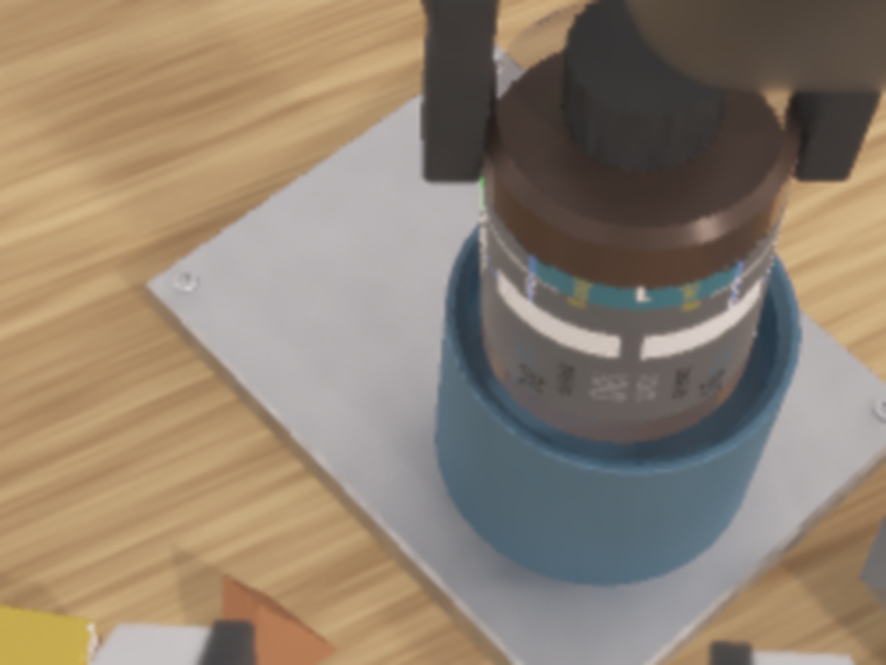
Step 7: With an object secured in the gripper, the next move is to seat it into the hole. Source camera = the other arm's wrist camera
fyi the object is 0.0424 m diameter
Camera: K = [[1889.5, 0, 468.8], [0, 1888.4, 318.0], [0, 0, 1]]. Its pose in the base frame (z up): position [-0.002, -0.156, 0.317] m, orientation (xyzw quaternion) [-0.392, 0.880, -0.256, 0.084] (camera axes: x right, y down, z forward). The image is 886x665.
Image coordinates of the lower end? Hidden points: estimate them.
(615, 328)
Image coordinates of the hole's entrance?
(623, 312)
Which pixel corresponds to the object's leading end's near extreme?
(591, 433)
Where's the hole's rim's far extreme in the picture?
(653, 188)
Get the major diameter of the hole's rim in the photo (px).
316 px
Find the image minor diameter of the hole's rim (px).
265 px
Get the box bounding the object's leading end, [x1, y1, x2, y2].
[494, 227, 737, 436]
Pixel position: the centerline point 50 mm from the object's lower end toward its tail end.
(638, 138)
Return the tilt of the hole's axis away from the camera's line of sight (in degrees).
32.3°
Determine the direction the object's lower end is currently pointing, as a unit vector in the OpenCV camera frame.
[0.01, 0.52, 0.86]
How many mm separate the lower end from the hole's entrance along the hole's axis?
10 mm
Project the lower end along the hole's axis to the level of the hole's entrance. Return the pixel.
(608, 358)
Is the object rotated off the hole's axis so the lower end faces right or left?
right
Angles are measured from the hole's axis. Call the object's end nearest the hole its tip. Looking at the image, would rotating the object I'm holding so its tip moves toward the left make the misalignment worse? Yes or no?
No
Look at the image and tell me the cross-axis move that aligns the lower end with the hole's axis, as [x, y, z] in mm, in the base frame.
[4.5, -8.1, 0.0]
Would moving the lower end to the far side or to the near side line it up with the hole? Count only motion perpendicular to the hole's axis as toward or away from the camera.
far side
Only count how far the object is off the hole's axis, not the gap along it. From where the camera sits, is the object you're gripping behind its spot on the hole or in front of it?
In front
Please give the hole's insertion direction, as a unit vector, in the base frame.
[0.00, 0.00, -1.00]
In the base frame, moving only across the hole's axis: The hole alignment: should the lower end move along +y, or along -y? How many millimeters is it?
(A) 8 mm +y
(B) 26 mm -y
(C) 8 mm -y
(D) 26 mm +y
C
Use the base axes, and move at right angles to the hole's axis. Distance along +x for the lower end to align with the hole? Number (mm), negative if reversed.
5
